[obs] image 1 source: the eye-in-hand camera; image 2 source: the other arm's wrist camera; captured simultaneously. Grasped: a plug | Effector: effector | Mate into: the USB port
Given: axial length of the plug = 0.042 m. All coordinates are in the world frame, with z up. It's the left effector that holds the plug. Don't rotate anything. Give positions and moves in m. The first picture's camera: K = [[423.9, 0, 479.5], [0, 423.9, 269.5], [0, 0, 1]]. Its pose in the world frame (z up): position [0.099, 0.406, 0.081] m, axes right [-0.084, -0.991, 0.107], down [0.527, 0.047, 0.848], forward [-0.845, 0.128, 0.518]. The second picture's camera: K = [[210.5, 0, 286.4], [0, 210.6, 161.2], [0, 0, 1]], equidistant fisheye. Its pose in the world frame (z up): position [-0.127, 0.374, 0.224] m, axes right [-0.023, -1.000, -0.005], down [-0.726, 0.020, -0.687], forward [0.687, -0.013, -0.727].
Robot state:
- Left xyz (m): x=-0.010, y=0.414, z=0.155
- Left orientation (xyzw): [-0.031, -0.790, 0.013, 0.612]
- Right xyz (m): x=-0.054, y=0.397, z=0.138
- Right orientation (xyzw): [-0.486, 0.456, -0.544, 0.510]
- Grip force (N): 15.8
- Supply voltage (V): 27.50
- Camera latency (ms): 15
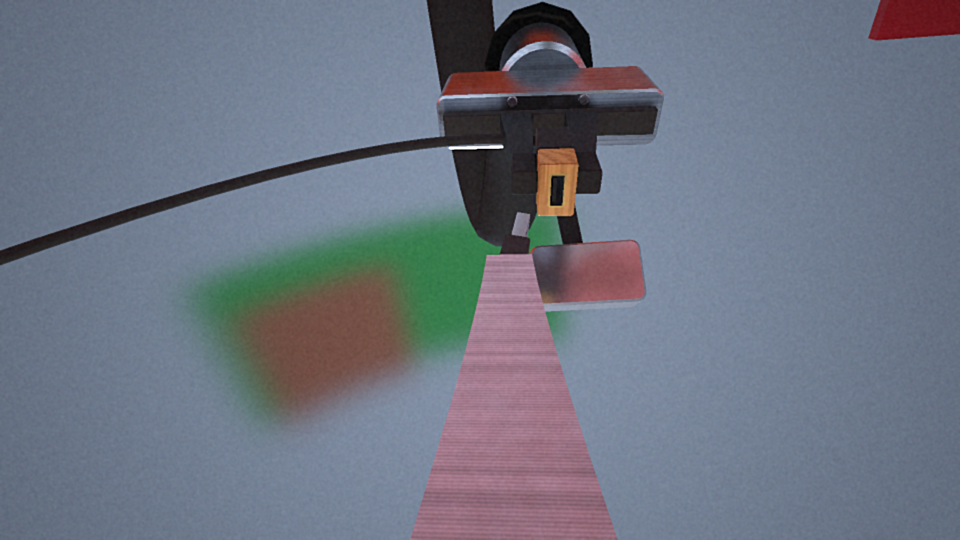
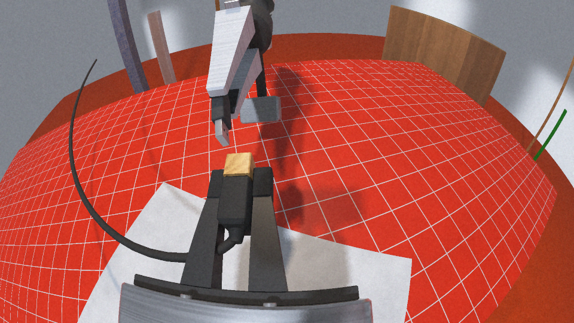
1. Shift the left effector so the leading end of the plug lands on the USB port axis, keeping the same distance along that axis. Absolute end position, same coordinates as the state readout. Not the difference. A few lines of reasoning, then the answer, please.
Now at x=-0.010, y=0.414, z=0.155
Move by x=0.001, y=-0.013, z=-0.006
x: -0.010 + 0.001 = -0.009
y: 0.414 - 0.013 = 0.401
z: 0.155 - 0.006 = 0.149
=> x=-0.009, y=0.401, z=0.149

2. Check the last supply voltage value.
27.50 V
